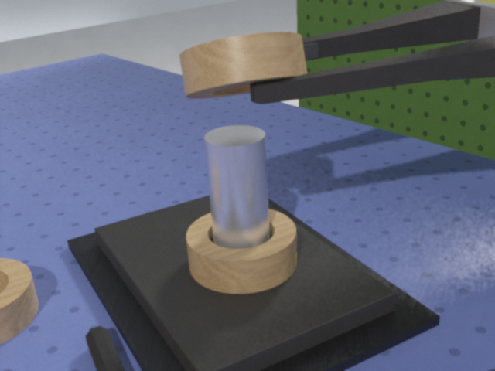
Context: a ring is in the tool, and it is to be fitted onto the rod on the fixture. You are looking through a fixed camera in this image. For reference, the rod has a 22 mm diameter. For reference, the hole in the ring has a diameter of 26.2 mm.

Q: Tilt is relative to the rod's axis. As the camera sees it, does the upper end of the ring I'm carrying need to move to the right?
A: Yes

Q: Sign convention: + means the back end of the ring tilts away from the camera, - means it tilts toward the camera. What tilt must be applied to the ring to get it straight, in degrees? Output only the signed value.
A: -21

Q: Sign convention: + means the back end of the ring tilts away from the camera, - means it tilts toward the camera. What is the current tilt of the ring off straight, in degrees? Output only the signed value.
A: +21

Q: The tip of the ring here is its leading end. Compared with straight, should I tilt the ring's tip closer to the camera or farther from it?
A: Farther from the camera.

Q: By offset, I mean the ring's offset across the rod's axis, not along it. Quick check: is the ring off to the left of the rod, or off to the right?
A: It's off to the right.

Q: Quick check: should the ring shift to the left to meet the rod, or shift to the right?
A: It should shift to the left.
